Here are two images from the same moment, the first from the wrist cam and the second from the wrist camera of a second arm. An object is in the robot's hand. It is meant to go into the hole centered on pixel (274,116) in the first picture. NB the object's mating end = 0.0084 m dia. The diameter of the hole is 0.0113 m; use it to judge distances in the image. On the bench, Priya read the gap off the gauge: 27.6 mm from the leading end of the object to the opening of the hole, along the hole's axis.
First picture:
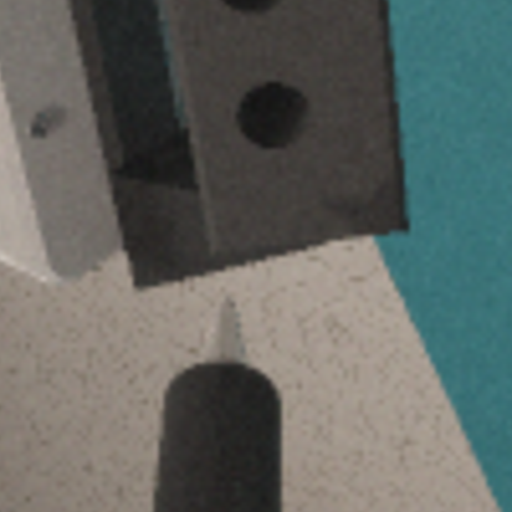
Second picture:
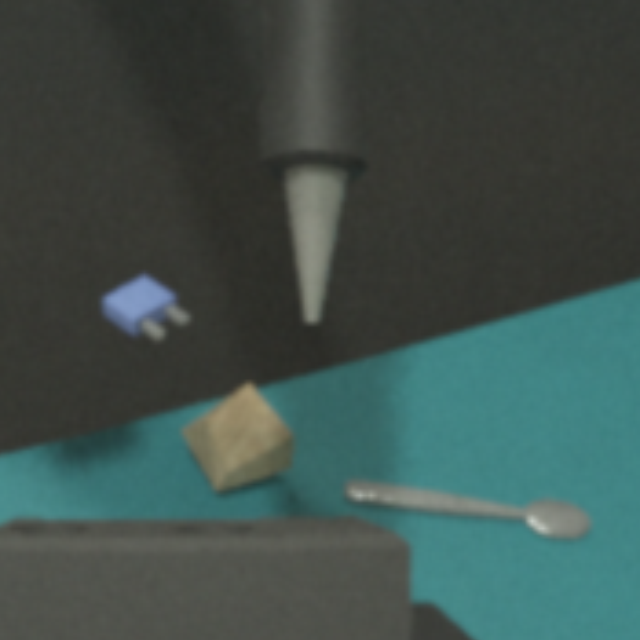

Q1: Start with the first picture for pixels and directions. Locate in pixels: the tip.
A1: (227, 298)

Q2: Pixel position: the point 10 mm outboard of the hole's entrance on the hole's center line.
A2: (274, 148)

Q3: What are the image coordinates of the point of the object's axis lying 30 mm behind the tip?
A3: (219, 454)

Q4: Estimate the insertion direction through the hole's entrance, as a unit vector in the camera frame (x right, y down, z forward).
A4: [0.04, -0.52, 0.85]

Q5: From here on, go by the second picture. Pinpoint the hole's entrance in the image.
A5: (213, 529)

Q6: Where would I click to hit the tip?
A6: (311, 321)

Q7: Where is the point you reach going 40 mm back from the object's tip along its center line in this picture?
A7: (315, 40)

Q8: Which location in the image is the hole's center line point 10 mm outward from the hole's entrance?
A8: (213, 456)

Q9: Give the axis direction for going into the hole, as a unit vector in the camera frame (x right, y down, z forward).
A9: [0.01, 0.99, -0.14]

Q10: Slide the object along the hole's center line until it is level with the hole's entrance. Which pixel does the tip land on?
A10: (314, 533)

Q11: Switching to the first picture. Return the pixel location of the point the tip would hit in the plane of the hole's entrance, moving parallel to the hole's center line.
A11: (231, 194)

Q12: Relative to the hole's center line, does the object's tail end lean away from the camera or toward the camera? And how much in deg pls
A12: Away, 3°

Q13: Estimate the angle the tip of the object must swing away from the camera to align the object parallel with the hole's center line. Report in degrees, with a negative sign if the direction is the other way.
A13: 3

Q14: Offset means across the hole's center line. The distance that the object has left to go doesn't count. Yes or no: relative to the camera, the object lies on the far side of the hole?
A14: Yes
